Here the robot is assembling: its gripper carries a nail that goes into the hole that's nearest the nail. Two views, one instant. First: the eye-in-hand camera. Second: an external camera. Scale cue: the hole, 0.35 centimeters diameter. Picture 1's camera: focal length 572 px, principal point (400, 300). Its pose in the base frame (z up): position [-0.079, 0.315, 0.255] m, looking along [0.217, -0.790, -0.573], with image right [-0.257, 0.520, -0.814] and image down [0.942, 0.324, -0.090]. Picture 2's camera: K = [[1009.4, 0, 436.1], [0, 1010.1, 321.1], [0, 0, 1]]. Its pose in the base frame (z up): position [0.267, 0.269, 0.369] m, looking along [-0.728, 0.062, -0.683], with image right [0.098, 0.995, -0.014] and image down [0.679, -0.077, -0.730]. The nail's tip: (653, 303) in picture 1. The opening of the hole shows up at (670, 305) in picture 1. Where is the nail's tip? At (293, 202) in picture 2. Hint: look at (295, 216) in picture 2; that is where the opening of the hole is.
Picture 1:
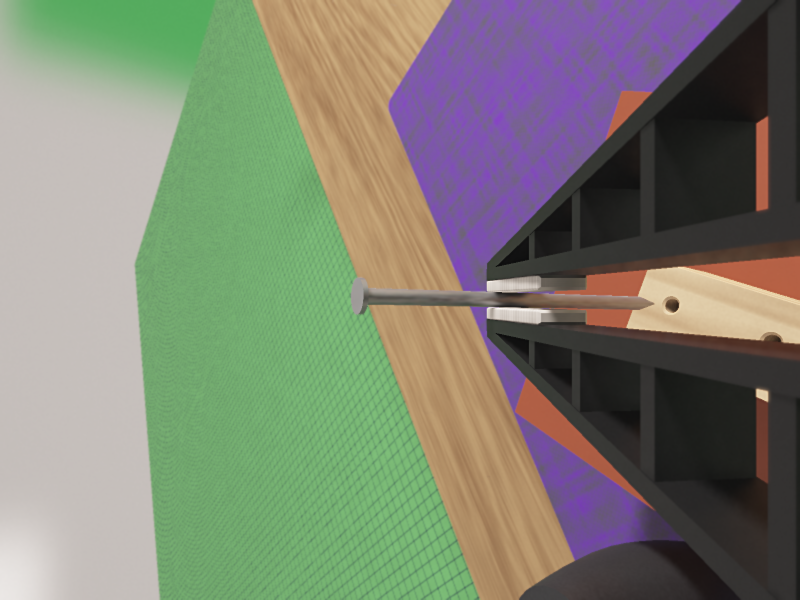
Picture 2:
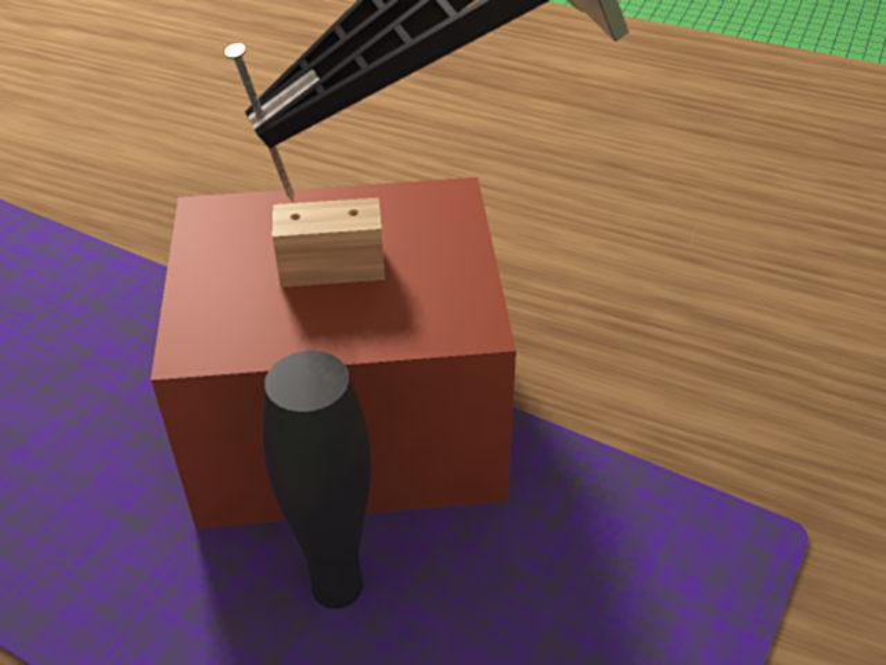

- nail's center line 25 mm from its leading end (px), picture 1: (569, 301)
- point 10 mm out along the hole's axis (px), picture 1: (647, 302)
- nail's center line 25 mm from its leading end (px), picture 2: (275, 155)
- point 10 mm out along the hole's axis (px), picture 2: (292, 196)
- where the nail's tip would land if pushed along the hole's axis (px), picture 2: (295, 217)
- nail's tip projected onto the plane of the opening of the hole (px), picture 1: (670, 306)

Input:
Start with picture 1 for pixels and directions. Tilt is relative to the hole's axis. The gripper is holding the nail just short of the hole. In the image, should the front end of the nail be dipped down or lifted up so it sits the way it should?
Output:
down

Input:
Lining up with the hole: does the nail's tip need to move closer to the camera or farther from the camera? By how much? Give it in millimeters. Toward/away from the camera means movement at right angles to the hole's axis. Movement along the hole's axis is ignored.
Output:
0.0 mm

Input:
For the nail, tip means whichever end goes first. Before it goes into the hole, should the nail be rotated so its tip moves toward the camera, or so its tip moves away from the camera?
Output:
It should be rotated so its tip moves away from the camera.

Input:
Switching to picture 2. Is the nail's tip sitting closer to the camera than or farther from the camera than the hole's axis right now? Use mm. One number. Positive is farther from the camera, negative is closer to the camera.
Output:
-0.1
